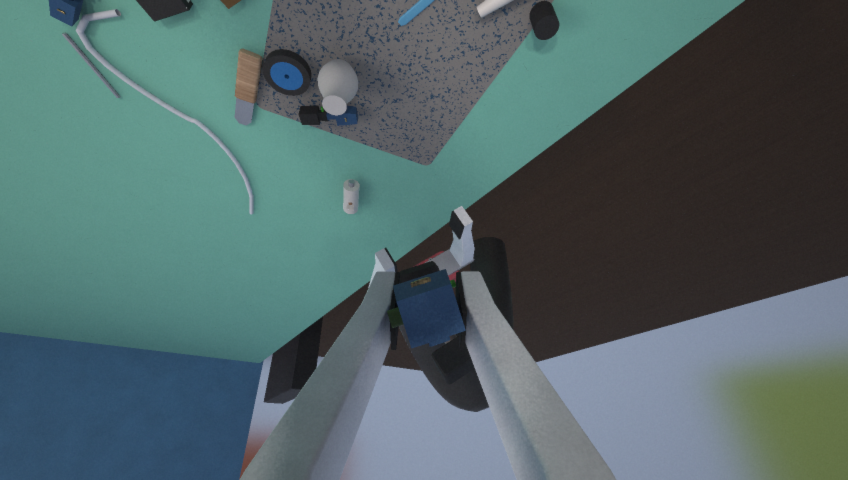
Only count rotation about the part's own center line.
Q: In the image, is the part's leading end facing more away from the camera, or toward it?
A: Away

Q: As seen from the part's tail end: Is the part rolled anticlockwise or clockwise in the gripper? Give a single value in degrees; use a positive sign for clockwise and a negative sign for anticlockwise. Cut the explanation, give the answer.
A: -18
